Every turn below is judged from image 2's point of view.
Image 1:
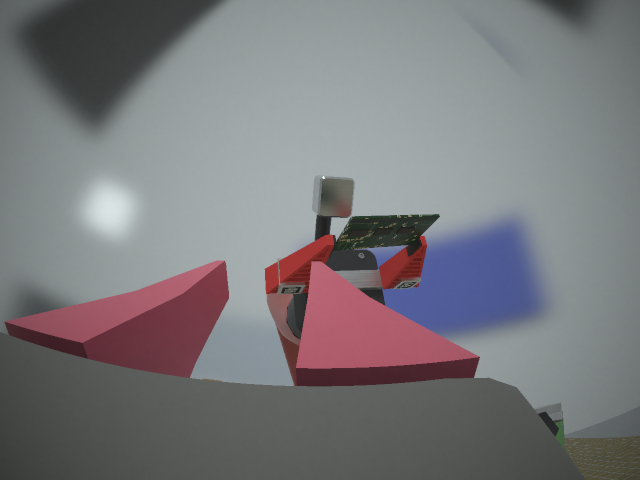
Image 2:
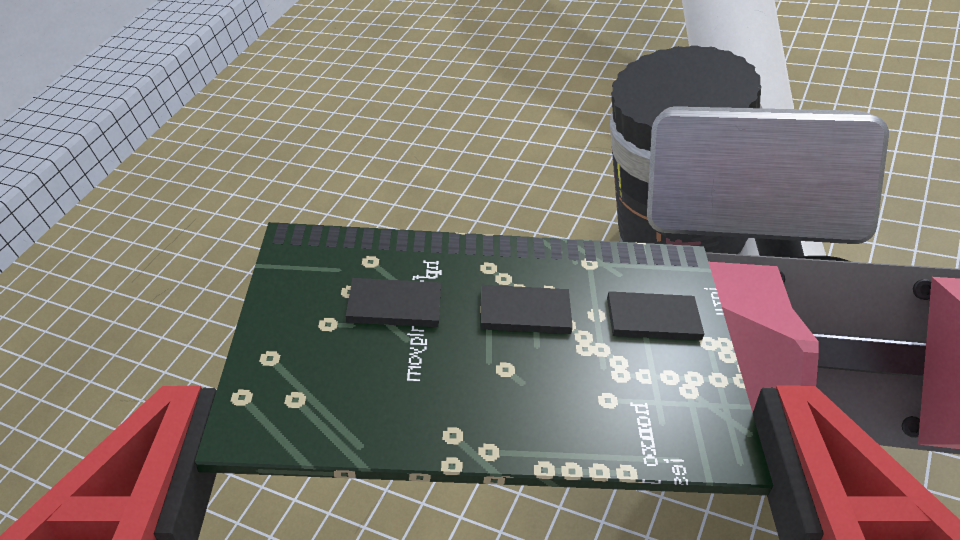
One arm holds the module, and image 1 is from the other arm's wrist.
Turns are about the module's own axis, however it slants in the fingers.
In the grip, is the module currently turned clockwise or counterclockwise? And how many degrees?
4° clockwise

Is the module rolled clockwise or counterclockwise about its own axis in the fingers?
clockwise
